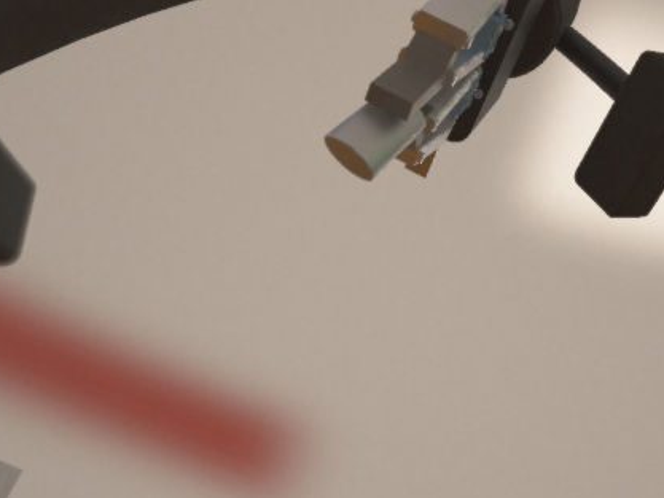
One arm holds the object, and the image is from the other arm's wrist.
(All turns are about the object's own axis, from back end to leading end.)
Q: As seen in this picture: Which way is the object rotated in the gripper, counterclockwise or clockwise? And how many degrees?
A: clockwise, 18°
